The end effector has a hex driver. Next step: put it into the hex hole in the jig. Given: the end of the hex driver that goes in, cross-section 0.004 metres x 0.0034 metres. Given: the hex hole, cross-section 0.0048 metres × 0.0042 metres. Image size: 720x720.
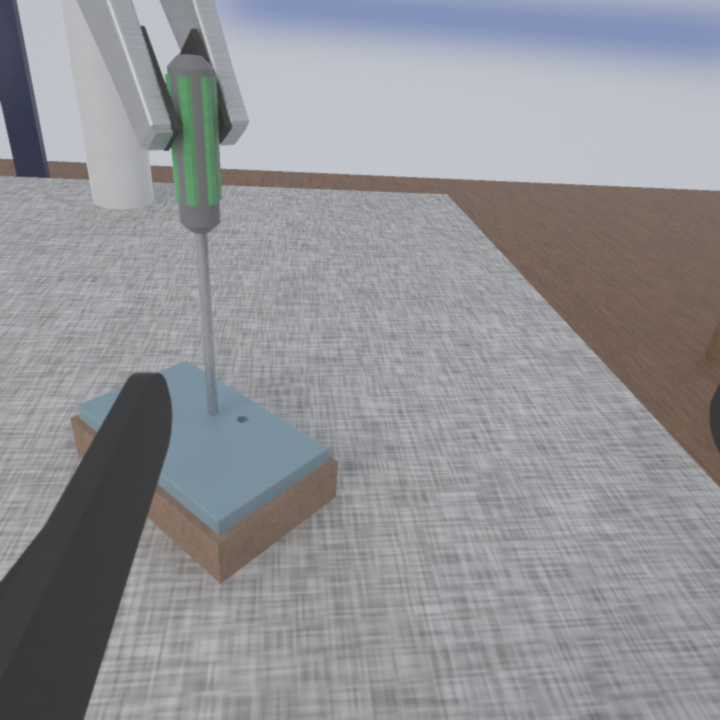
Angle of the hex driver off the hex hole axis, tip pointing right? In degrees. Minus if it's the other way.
0.0
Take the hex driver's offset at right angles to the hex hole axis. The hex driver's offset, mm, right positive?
-11 mm
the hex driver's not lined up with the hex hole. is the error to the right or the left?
to the left
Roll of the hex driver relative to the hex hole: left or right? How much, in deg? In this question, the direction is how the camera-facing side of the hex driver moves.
Can't tell exactly from this view: probably between 9.0° left and 30.0° right. A closer look or another angle would help.
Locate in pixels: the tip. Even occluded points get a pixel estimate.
(213, 413)
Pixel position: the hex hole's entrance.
(242, 418)
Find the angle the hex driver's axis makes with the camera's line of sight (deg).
54.5°
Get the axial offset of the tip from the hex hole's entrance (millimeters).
2 mm
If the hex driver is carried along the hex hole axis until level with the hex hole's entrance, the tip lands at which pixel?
(213, 417)
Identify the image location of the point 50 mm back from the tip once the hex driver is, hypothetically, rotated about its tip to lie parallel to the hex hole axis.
(205, 295)
